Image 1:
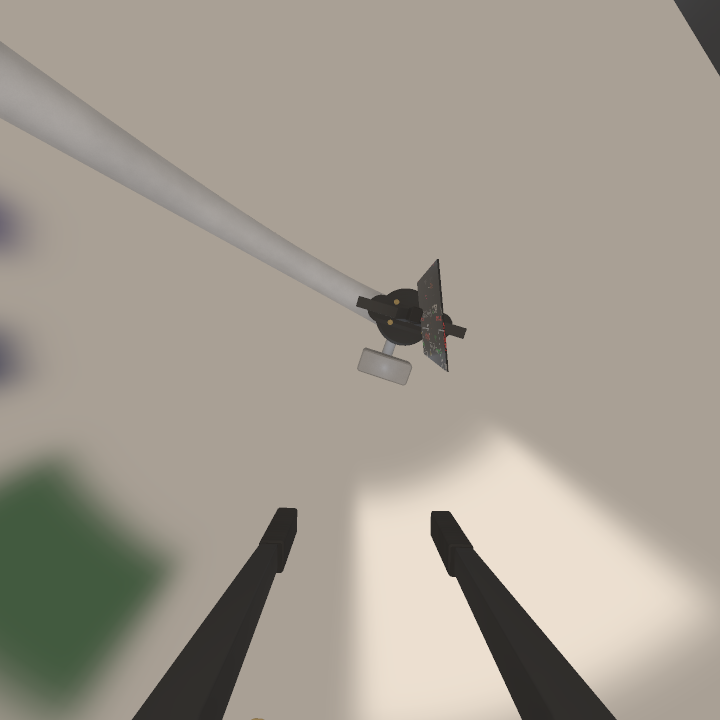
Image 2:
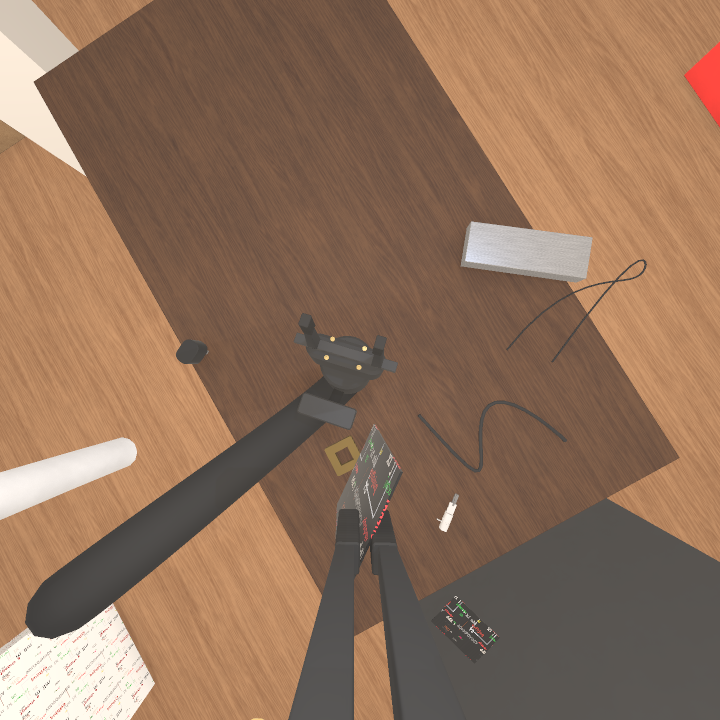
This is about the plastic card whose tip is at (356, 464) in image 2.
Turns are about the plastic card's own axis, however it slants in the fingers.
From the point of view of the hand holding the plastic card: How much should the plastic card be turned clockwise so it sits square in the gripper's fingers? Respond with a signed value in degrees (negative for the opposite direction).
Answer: -24
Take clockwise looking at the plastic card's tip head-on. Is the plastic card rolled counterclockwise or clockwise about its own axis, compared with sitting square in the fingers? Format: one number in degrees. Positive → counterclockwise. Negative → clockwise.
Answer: 24
